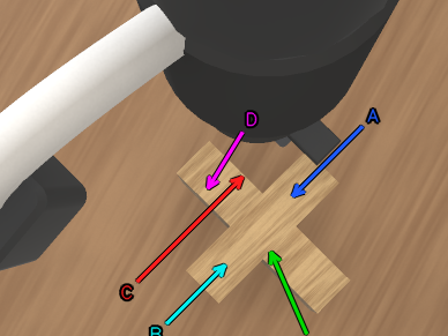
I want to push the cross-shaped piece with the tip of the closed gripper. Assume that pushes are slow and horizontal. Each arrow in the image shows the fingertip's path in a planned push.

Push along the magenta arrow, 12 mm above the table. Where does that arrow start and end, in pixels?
From (242, 132) to (208, 187)

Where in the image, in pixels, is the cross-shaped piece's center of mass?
(261, 229)

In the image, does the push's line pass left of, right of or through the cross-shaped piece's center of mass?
Left of it

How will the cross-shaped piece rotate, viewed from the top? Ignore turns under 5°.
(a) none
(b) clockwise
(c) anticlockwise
c
